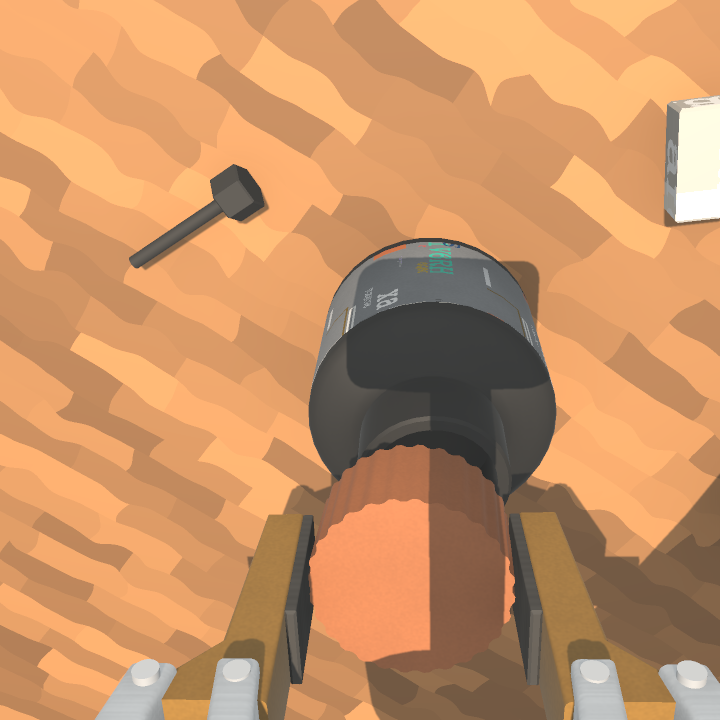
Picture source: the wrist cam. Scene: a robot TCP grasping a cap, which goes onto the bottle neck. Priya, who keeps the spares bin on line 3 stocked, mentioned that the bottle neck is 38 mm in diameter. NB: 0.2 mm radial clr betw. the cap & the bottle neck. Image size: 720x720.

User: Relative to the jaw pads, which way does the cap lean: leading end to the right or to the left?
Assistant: Right
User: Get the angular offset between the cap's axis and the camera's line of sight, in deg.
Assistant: 33°
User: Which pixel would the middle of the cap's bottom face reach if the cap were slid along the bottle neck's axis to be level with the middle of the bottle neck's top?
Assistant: (414, 491)
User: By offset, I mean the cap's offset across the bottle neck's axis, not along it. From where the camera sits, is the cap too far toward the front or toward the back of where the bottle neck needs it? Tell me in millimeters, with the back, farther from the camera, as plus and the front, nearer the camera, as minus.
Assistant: +2.2 mm
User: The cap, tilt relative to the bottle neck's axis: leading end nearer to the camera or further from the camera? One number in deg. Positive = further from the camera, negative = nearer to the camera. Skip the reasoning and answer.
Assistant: 7
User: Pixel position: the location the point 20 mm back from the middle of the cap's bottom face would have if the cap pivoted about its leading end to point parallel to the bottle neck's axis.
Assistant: (414, 589)
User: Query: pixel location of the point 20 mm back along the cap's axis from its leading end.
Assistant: (410, 580)
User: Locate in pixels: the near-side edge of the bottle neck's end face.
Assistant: (432, 420)
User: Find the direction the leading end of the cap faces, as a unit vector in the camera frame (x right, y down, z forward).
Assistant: [0.11, -0.36, 0.93]
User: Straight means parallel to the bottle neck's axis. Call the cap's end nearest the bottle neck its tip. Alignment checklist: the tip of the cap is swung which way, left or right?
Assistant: right
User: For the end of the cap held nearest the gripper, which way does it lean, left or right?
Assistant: left
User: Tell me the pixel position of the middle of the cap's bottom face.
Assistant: (414, 527)
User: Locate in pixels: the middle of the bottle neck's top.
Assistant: (433, 484)
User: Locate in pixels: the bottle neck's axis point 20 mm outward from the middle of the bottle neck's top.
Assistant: (435, 538)
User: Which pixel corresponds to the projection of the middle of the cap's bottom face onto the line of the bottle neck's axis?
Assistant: (434, 519)
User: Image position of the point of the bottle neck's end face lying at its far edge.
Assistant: (434, 542)
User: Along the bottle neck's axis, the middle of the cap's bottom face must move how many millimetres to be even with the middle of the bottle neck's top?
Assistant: 13.6 mm
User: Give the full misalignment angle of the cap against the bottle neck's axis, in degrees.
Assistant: 7°
